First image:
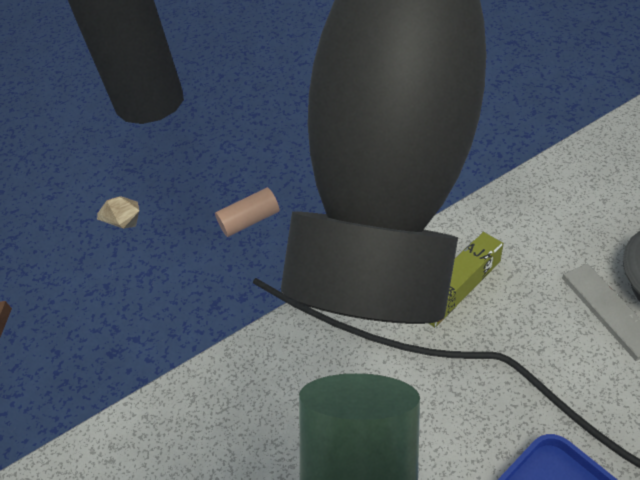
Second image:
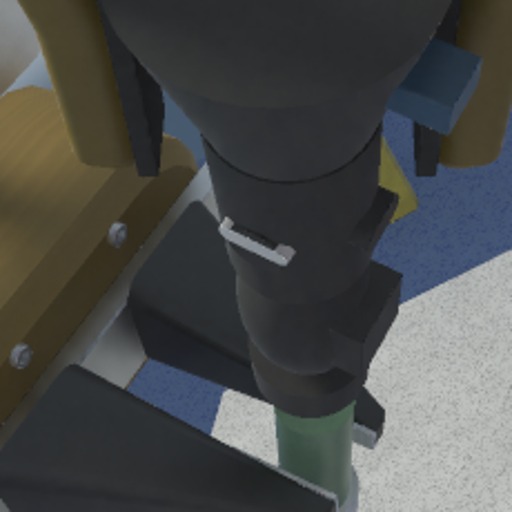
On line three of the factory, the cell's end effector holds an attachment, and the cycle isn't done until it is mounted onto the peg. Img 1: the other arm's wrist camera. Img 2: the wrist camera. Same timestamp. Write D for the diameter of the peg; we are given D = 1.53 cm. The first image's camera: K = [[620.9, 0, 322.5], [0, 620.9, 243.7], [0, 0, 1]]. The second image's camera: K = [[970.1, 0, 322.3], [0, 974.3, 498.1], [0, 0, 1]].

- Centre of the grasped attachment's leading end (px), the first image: (361, 303)
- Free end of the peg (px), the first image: (359, 394)
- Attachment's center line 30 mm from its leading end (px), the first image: (400, 58)
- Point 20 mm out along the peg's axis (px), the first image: (360, 238)
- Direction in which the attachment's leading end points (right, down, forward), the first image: [-0.15, 0.98, 0.09]
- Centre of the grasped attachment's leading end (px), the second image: (311, 364)
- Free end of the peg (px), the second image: (314, 399)
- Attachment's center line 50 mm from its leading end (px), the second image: (298, 202)
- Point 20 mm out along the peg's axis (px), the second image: (313, 338)
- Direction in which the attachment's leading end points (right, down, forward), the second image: [0.02, 0.28, 0.96]
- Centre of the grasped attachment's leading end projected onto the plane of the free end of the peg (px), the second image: (312, 399)
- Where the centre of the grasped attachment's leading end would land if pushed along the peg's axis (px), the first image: (361, 395)
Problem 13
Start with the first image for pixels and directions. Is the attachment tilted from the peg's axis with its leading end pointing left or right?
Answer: Left
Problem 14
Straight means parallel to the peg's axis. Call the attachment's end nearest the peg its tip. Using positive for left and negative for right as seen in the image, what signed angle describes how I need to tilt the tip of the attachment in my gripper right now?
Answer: -8°
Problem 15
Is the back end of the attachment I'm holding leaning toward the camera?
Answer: No.
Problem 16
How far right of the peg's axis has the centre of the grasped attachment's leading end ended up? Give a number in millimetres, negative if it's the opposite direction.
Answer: 0
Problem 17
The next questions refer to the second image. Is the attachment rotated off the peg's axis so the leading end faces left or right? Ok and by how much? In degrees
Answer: Right, 1°
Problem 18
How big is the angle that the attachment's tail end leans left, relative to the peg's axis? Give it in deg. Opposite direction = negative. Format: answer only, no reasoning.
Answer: 1
